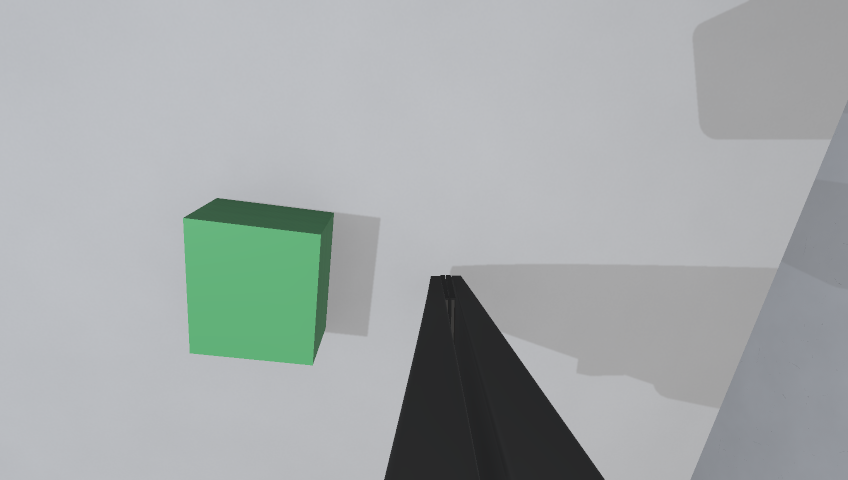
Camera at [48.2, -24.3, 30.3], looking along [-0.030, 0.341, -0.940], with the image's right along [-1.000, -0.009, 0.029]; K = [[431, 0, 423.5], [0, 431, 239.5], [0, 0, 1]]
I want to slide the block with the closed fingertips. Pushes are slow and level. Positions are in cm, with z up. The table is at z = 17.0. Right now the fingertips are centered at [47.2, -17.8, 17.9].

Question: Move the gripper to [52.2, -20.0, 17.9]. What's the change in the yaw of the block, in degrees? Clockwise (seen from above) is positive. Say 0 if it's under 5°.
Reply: -26
